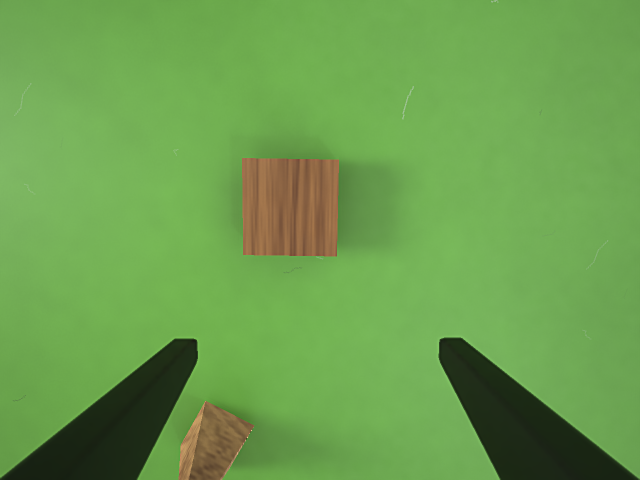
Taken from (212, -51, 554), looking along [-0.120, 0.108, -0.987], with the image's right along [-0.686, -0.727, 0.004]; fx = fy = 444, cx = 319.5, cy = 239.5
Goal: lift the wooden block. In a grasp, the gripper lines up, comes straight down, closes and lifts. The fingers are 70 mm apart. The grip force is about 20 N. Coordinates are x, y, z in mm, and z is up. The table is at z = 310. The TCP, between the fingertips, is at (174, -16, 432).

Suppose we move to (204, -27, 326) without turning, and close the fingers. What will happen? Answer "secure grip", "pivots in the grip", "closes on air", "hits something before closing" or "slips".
secure grip

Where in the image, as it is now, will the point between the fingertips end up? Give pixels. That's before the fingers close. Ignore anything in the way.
(294, 212)

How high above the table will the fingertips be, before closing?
16 mm

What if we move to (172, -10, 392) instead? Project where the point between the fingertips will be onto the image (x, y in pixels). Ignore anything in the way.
(311, 321)

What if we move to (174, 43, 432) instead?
(178, 474)

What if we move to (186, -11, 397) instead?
(287, 297)

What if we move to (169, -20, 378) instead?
(335, 299)
